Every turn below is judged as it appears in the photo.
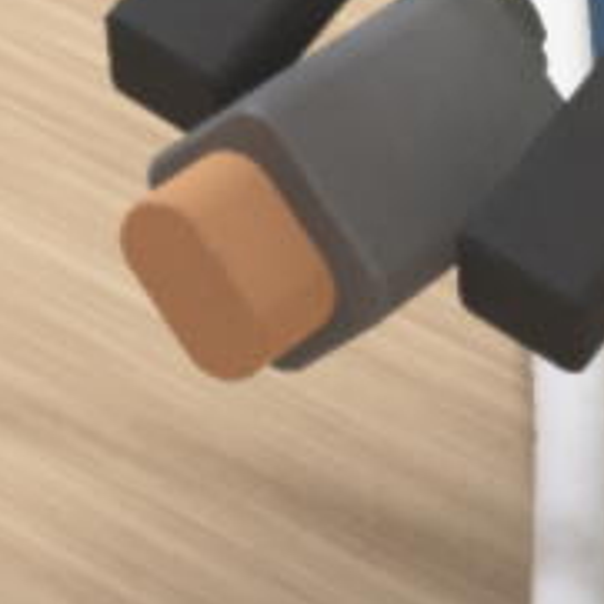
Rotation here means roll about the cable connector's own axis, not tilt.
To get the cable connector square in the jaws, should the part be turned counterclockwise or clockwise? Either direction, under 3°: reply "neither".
Counterclockwise

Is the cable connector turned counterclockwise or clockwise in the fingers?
Clockwise
